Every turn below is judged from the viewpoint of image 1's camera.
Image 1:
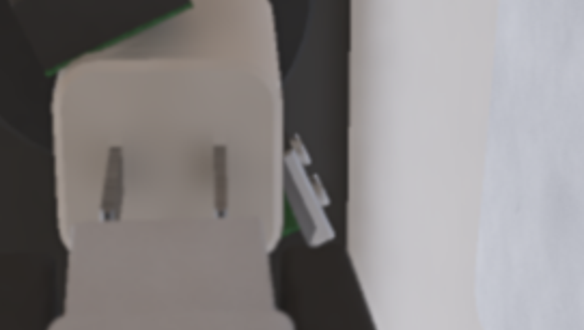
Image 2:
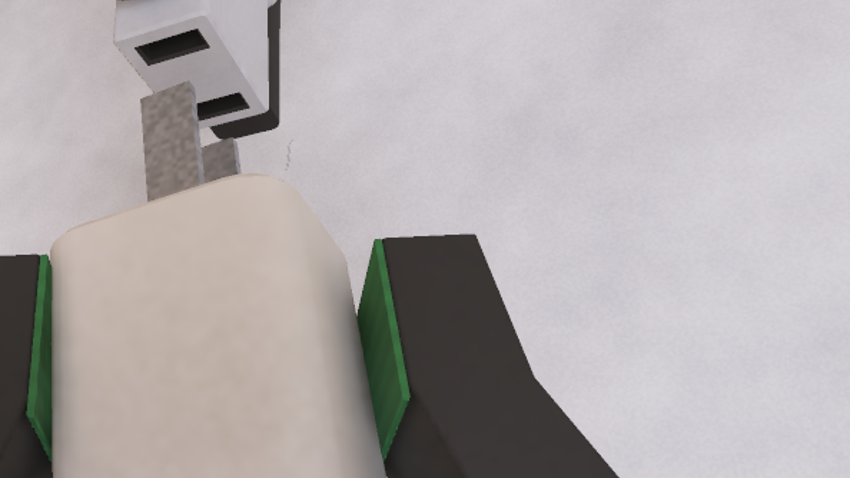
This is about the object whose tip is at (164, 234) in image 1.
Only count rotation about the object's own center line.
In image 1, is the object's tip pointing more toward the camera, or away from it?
Toward

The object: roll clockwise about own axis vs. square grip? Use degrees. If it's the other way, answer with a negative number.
23
